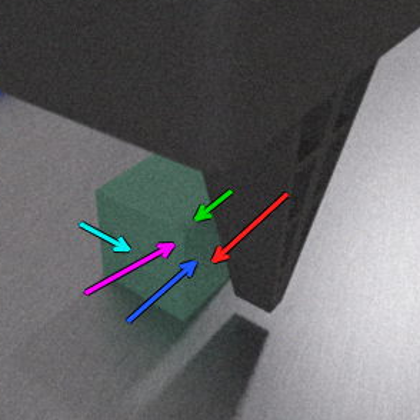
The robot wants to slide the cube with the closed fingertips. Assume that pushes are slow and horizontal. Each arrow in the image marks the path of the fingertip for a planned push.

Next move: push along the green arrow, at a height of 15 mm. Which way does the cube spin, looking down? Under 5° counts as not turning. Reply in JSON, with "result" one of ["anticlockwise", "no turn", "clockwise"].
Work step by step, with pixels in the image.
The push goes from [230, 191] to [197, 218].
In the image, it goes mostly left.
The center of mass is at [174, 228]. Projected to the push's height, it's at [174, 237].
The push's line passes through the center of mass.
Pushing left, through the center of mass, slides it with almost no turn.
Answer: {"result": "no turn"}
